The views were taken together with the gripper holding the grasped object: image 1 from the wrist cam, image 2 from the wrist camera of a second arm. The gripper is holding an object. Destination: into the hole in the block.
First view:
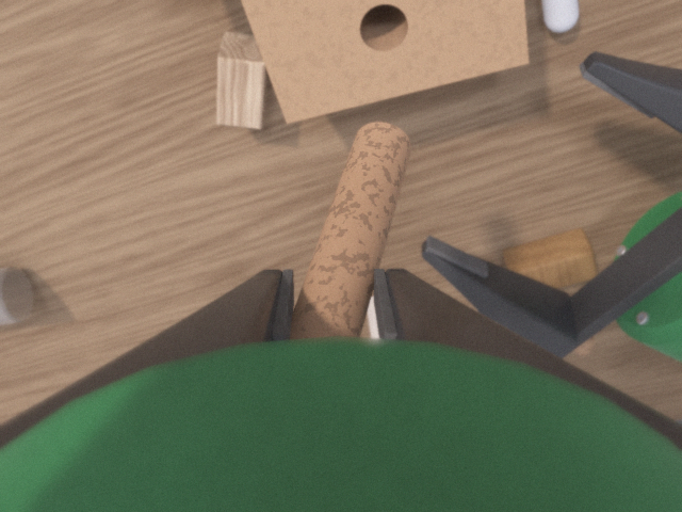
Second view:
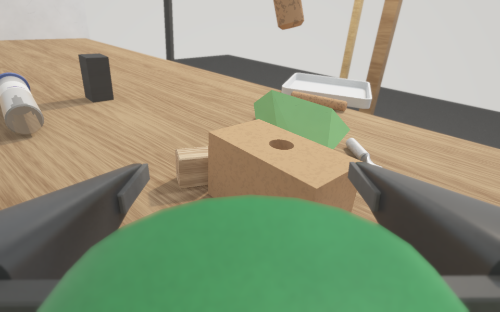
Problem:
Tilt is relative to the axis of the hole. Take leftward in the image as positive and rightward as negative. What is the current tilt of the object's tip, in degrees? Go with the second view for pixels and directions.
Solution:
-17°
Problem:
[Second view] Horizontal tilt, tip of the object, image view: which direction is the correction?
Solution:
Left
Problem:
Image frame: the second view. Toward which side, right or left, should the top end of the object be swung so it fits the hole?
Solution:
right
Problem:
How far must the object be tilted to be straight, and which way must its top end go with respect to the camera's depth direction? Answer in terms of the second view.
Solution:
7 degrees, top end toward the camera
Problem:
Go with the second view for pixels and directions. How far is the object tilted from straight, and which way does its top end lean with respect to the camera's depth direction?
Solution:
7 degrees, top end away from the camera
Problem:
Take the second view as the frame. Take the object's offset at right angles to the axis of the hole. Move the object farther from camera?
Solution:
No
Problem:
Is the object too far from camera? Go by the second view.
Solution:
Yes
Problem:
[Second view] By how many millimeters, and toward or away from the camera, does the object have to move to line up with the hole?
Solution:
3 mm toward the camera.
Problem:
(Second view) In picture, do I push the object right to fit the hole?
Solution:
Yes
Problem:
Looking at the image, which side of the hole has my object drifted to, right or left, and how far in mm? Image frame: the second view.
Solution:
Left, 2 mm
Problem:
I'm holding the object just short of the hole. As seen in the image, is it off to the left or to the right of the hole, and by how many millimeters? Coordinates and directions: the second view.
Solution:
To the left, 2 mm
